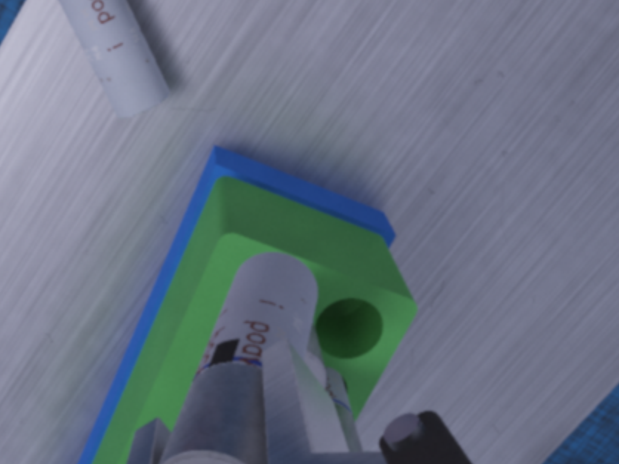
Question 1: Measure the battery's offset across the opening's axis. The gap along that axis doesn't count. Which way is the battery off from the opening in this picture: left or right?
left
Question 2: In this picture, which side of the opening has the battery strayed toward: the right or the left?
It has strayed toward the left.
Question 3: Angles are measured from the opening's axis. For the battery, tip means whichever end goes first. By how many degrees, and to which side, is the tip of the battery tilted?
14° to the right
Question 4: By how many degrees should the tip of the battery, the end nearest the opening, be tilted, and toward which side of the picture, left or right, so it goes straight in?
14° to the left
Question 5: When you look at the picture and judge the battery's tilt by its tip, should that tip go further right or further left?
The tip should go further left.
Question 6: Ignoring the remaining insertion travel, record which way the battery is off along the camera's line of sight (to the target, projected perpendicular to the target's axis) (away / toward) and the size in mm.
Toward, 42.4 mm
